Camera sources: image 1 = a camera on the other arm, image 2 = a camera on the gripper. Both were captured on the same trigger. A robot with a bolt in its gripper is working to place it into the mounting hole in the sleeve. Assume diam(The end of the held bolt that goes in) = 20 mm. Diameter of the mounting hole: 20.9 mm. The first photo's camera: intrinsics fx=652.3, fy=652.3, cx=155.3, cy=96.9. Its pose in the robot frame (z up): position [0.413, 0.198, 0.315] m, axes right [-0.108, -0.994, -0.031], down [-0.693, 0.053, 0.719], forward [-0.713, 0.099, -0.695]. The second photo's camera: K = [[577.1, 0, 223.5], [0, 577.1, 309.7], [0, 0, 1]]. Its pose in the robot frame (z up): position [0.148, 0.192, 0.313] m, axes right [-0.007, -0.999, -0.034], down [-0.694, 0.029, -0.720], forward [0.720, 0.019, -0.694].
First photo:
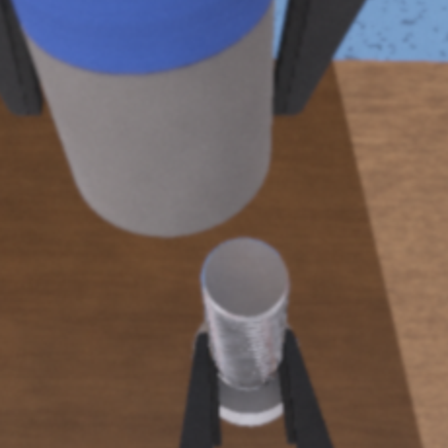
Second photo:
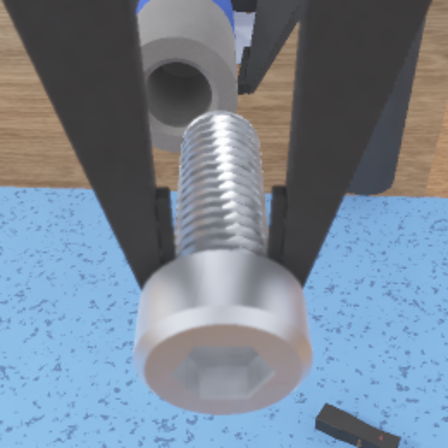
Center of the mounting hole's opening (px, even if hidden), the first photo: (170, 149)
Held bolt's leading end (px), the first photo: (244, 276)
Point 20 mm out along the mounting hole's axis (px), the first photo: (179, 207)
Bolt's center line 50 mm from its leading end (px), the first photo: (246, 350)
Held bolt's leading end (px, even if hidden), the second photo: (220, 145)
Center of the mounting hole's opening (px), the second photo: (177, 99)
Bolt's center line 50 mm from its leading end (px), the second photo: (222, 292)
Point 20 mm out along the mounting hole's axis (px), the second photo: (174, 132)
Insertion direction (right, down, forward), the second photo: [-0.01, -0.72, 0.69]
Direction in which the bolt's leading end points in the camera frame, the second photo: [-0.01, -0.75, 0.66]
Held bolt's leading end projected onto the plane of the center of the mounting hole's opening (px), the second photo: (219, 76)
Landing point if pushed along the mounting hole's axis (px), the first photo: (243, 175)

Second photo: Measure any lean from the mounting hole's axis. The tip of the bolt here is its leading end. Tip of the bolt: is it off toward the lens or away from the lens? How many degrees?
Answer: Toward the lens, 3°

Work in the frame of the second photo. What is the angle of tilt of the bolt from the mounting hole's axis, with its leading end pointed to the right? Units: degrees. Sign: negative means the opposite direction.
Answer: 0

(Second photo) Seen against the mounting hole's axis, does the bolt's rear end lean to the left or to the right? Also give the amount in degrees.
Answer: 0 degrees

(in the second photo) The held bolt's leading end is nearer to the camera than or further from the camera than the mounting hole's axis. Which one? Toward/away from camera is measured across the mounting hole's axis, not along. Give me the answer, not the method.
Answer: Nearer

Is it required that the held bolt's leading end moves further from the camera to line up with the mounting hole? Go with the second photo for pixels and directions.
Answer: Yes

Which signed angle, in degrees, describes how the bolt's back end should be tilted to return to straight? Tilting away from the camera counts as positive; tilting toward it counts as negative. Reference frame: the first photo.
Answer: -3°

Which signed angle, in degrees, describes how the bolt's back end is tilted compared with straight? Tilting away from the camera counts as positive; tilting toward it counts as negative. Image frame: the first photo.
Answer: +3°

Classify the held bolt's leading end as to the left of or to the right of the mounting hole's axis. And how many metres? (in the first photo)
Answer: Right, 0.0128 m

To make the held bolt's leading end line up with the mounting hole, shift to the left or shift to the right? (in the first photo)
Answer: Left
